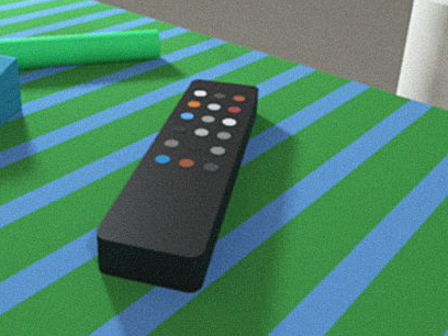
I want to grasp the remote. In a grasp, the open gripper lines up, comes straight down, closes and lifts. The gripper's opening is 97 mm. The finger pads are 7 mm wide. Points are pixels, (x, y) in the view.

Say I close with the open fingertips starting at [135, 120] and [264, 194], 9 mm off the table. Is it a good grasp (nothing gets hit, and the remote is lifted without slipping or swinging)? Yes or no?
No
